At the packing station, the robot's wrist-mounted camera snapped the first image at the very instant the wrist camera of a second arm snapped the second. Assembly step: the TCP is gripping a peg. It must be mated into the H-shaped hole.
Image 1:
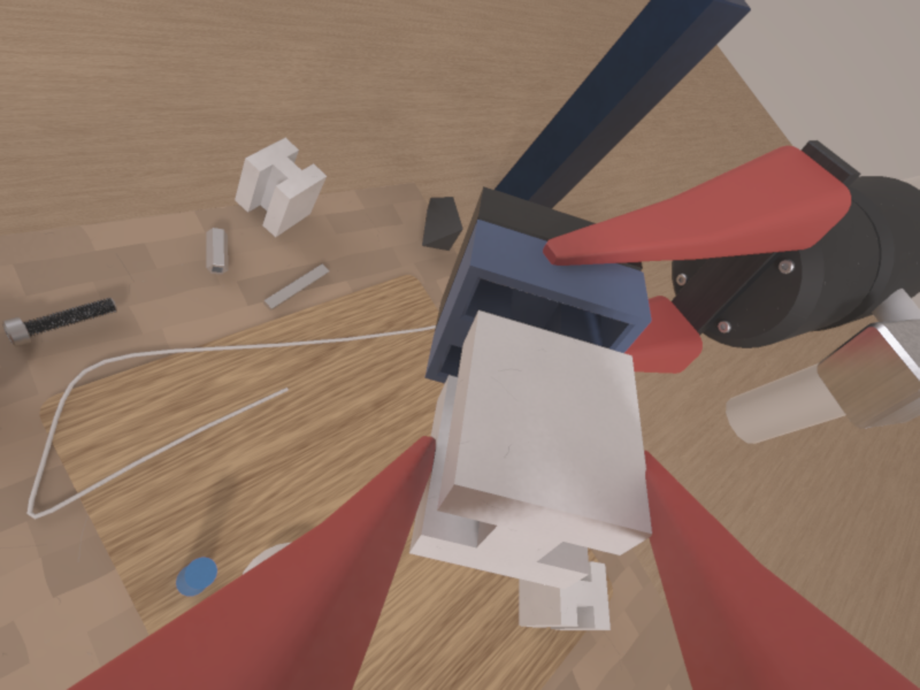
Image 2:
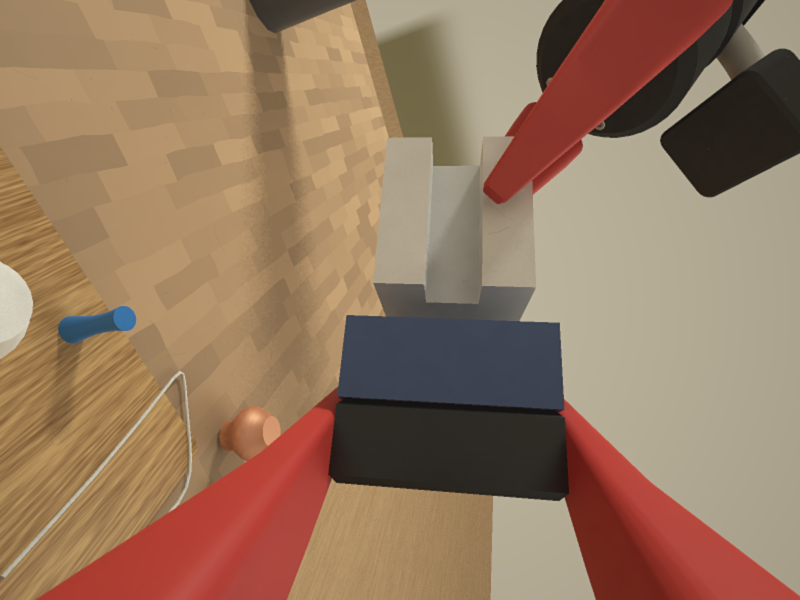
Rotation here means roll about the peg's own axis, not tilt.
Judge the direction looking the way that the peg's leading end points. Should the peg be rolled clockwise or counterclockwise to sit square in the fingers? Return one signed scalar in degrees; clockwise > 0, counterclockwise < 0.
-21
